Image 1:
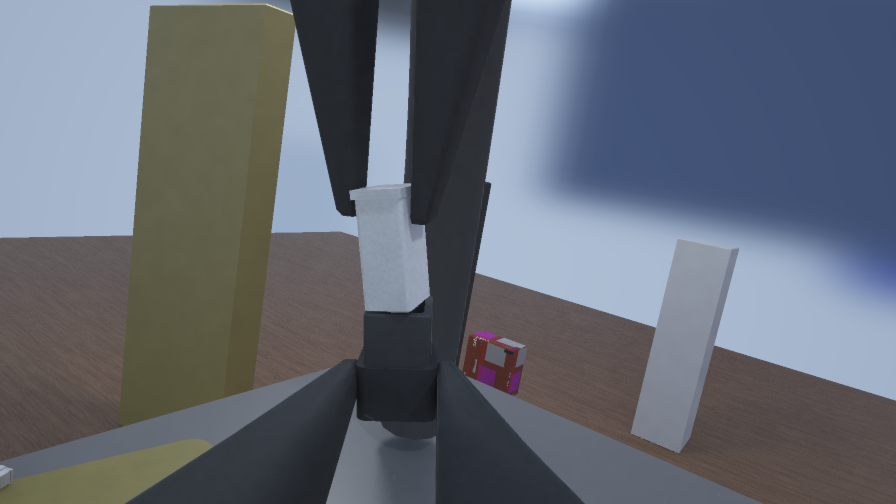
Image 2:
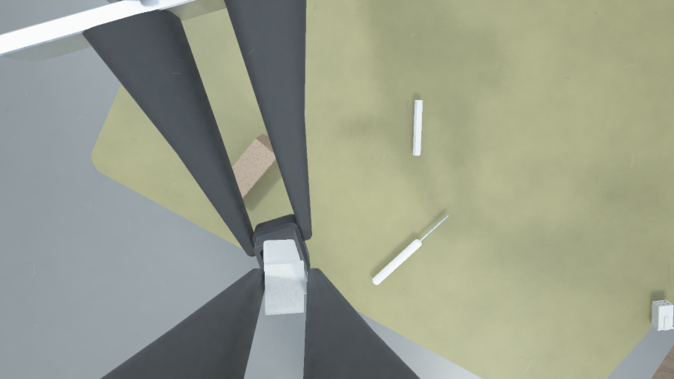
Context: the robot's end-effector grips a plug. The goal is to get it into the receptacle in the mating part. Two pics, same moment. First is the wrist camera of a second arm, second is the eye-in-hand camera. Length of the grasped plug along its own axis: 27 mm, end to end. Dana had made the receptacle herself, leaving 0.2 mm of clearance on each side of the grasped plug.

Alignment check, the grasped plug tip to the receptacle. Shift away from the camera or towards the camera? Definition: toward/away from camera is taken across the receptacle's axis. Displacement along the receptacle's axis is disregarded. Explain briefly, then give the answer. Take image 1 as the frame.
Image 1: tip at [398, 303], receptacle at [400, 303]
Image 2: tip at [279, 258], receptacle at [280, 264]
Let g be the gap along the axis, d the offset away from image 1's camera, and s the offset to the right in image 1
s ≈ -0.4 mm
In image 1 it looks 0.1 mm out along the axis: 0.96 g + 0.26 d = 0.1
In image 2 it looks -1.9 mm out along the axis: 0.38 g + 0.84 d + 0.4 s = -1.9
Solving: g = 0.8 mm, d = -2.4 mm
Answer: Away
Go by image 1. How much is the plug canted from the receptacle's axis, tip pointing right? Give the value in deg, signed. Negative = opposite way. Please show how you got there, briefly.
Tip at [398, 303]
20 mm back along its center line: [391, 216]
If it were straight, that would be at [400, 216]
The difference has a component of 8.6 px left
At about 4.54 px/mm, that's 8.6 / 4.54 = 1.9 mm
Its tail end leans asin(1.9 / 20) = 5° that way, so its tip points right
Answer: +5
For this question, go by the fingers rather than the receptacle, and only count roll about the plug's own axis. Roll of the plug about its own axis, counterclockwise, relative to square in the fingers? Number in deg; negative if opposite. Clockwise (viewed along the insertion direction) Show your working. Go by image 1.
Across its tip, its midline runs from [376, 303] to [421, 303]
Square in the fingers, that would run from [376, 303] to [421, 303]
So it's rolled about 0°
Answer: 0
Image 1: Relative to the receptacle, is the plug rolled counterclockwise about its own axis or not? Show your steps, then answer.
Across its tip, its midline runs from [376, 303] to [421, 303]
Matched to the receptacle, that would run from [374, 305] to [422, 301]
So it's rolled about 17° clockwise
Answer: No
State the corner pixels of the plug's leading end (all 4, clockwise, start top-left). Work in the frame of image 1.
[363, 312], [388, 295], [431, 295], [410, 313]
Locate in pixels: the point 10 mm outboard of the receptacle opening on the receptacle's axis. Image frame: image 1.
[401, 261]
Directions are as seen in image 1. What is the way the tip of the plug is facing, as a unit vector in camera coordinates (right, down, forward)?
[0.06, 0.98, 0.18]
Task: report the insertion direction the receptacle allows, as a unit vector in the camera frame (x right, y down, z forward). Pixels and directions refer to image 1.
[-0.03, 0.98, 0.17]
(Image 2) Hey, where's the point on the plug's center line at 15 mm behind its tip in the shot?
[282, 274]
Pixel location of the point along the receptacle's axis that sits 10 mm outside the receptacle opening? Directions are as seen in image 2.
[280, 275]
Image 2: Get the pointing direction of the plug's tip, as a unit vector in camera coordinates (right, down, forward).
[-0.19, -0.18, 0.97]
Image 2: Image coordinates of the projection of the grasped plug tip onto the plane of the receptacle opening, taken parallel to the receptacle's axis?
[279, 258]
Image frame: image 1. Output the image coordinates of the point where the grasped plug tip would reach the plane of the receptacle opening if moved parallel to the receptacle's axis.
[398, 306]
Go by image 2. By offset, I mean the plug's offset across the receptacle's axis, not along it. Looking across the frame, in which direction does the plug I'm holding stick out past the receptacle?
To the left.
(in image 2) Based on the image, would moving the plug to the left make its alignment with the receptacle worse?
Yes
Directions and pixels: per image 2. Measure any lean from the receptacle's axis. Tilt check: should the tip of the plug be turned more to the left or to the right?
right
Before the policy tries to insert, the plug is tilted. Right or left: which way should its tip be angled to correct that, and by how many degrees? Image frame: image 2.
Right, 5 degrees
